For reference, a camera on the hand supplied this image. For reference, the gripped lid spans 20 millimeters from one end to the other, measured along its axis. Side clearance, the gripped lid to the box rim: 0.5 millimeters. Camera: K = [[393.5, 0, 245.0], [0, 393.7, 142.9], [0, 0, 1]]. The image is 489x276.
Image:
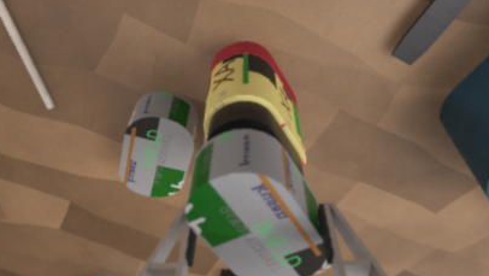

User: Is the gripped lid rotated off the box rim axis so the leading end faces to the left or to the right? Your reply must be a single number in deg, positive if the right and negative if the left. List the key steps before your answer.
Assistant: Leading end at (258, 188)
10 mm back along its center line: (258, 211)
If it were straight, that would be at (258, 213)
The difference has a component of 0.2 px to the left
At about 3.33 px/mm, that's 0.2 / 3.33 = 0.1 mm
Its rear end leans asin(0.1 / 10) = 1° that way, so its leading end points to the right
=> 1
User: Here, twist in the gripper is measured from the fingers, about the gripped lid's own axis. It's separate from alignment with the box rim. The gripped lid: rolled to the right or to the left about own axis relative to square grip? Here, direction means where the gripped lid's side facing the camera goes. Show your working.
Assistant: Across its leading end, its midline runs from (219, 205) to (299, 171)
Square in the fingers, that would run from (212, 189) to (304, 187)
So it's rolled about 28° to the left
=> left
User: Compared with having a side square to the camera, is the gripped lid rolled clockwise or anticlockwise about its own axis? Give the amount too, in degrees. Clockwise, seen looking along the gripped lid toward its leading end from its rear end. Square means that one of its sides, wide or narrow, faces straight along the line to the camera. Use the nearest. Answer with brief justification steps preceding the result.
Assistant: Across its leading end, its midline runs from (219, 205) to (299, 171)
Square to the camera, that would run from (212, 189) to (304, 187)
So it's rolled about 28° anticlockwise
=> anticlockwise, 28°
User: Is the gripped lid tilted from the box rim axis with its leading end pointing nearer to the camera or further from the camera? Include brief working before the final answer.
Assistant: If it were straight, the gripped lid would be seen about 46° from end-on
It's seen about 42° from end-on
Its rear end leans 46 - 42 = 4° nearer to the camera, so its leading end points further from the camera
=> further
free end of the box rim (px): (257, 166)
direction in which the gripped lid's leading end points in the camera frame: [0.01, -0.58, 0.81]
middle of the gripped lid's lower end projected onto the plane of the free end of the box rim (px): (257, 166)
